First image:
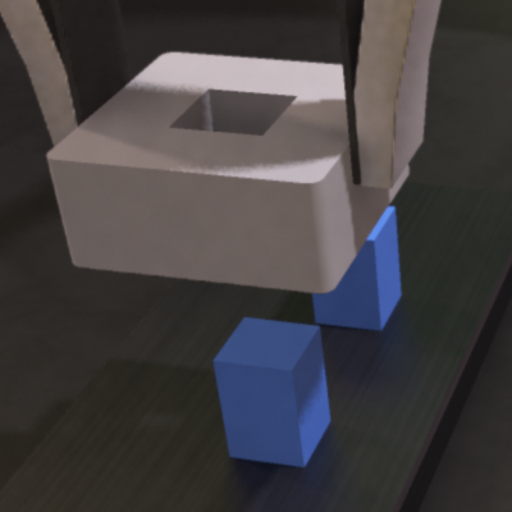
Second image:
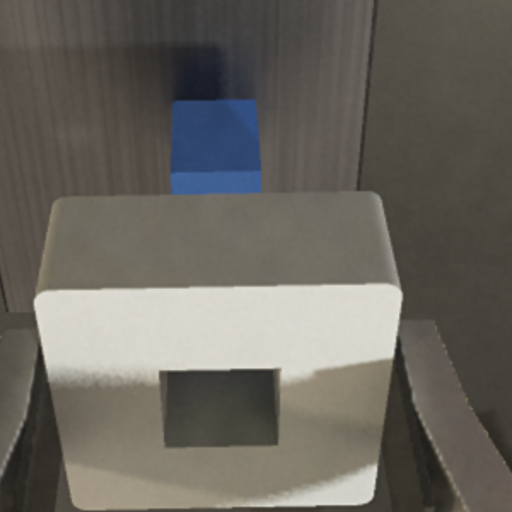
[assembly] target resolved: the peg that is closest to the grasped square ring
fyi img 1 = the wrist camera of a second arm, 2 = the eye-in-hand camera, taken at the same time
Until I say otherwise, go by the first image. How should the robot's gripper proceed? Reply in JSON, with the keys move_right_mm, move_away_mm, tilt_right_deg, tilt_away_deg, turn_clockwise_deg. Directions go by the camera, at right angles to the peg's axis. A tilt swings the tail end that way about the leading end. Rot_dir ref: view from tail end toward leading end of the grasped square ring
{"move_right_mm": -0.1, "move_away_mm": -0.3, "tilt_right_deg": 0, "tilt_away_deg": 0, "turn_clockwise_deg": 0}
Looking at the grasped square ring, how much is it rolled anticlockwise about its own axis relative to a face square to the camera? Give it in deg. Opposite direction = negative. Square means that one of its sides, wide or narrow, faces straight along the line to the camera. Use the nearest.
-26
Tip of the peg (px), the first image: (267, 343)
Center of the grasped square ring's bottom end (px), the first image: (249, 216)
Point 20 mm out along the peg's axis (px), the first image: (254, 254)
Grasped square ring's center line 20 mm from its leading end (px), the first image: (234, 113)
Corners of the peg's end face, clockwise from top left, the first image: (244, 317), (319, 326), (291, 370), (213, 360)
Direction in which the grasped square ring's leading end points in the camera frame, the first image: [0.02, 0.79, 0.61]
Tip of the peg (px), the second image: (216, 207)
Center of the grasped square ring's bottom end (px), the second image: (219, 312)
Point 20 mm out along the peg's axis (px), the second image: (218, 281)
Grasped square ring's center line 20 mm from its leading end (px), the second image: (220, 407)
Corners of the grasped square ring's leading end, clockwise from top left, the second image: (50, 195), (382, 189), (357, 407), (85, 413)
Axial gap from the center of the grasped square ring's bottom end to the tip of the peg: 28 mm
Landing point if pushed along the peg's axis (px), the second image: (216, 206)
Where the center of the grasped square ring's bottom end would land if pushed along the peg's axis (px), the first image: (267, 342)
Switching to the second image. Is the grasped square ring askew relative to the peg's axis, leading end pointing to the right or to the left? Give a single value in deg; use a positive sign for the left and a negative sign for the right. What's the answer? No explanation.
0
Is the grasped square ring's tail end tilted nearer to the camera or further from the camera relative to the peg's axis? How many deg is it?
0°
